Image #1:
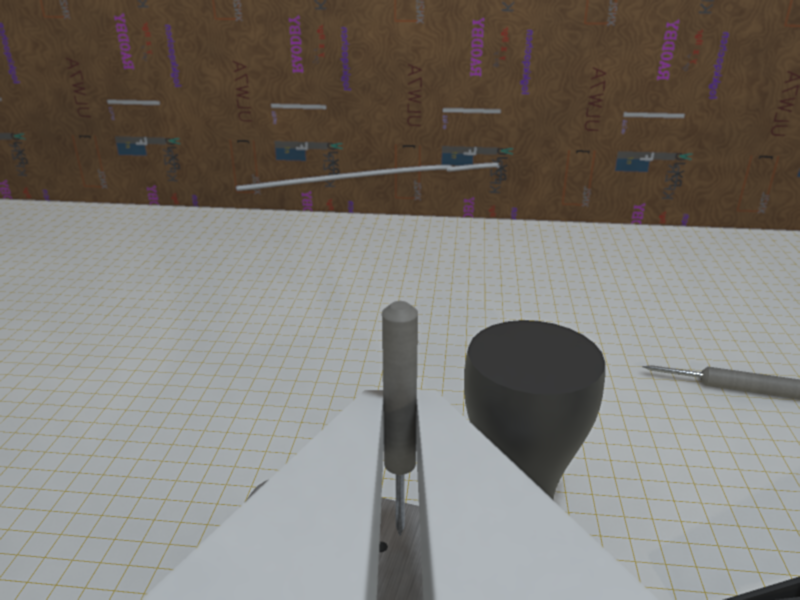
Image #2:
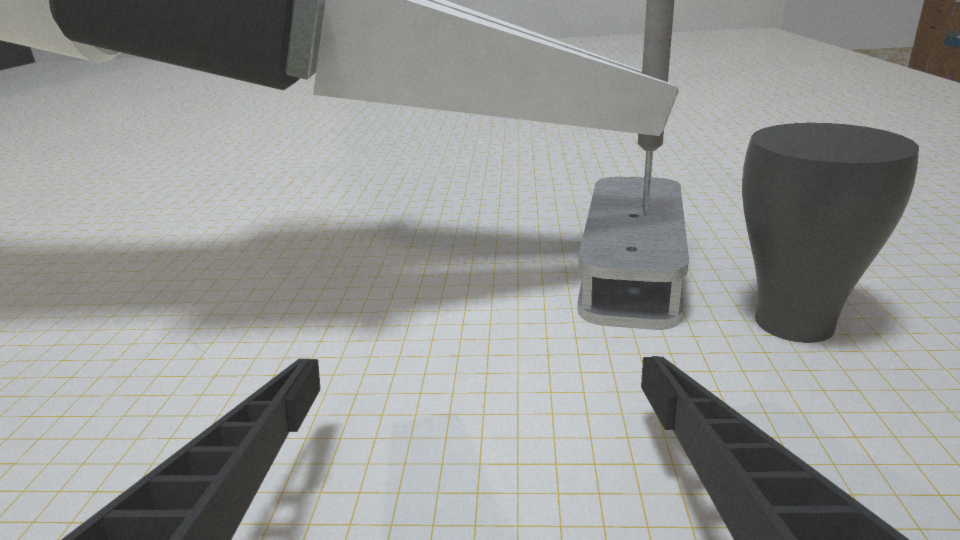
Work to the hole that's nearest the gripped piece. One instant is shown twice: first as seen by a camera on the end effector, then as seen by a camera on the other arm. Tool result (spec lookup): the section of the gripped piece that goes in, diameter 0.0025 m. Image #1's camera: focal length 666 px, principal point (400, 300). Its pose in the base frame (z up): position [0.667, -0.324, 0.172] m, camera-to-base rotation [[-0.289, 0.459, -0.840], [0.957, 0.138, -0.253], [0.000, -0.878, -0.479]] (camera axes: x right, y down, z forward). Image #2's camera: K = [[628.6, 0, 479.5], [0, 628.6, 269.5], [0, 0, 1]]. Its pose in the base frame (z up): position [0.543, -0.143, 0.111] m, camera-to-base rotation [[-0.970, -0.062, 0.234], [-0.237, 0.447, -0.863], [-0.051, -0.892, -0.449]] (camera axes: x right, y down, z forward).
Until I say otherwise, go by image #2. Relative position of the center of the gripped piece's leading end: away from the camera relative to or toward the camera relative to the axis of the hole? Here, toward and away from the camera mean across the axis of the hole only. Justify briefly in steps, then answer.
Image #2: tip at (644, 216), hole at (633, 215)
Image #1: tip at (400, 535), hole at (381, 546)
Let g be the gap along the axis, d the offset away from image #2's camera, and s the offset to the right in image #2
s ≈ 4.0 mm
In image #2 it looks 0.0 mm out along the axis: 0.93 g + 0.37 d = 0.0
In image #1 it looks 5.4 mm across the axis (right is positive): -0.94 d + 0.33 s = 5.4
Solving: g = 1.7 mm, d = -4.3 mm
=> Toward
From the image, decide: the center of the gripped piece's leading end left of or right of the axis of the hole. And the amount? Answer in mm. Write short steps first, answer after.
Tip at (644, 216), hole at (633, 215)
Gap along the axis ≈ 1.7 mm
Pushed straight in, it lands at (644, 220)
Its miss has a component of 11.1 px right
Scale that way ≈ 2.8 px/mm
Offset = 11.1 / 2.8 = 4.0 mm
=> 4.0 mm right
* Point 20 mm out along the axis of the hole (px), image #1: (380, 494)
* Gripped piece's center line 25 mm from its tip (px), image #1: (400, 468)
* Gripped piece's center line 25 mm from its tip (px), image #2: (649, 148)
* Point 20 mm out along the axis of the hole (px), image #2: (637, 163)
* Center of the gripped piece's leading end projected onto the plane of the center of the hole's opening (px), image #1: (400, 539)
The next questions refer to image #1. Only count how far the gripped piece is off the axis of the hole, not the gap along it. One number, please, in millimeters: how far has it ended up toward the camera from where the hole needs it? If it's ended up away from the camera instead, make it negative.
-2.4 mm
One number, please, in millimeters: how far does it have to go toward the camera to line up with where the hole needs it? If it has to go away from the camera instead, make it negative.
+2.4 mm
